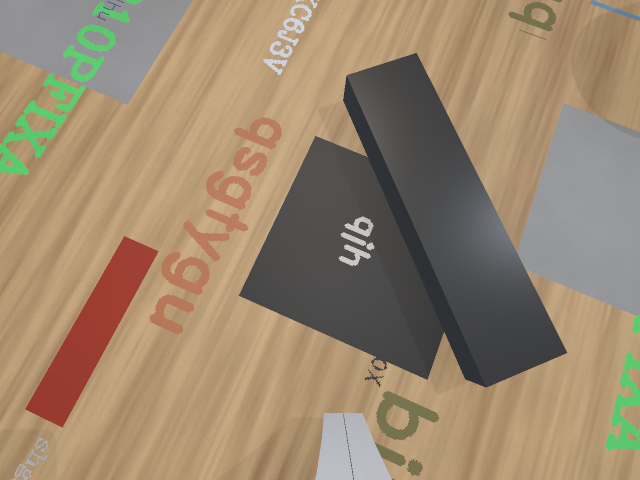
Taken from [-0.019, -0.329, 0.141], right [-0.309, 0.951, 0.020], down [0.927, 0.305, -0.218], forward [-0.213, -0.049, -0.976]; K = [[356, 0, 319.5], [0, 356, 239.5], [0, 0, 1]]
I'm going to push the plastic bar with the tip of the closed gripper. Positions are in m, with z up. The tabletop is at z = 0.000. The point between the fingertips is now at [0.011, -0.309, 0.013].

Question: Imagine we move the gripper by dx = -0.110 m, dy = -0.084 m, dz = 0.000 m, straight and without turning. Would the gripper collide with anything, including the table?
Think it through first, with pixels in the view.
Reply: Path of the gripper's tip: [342, 429] to [226, 81]
Height above the table: 0.013 m to 0.013 m
Nothing is in the way.
Answer: No.
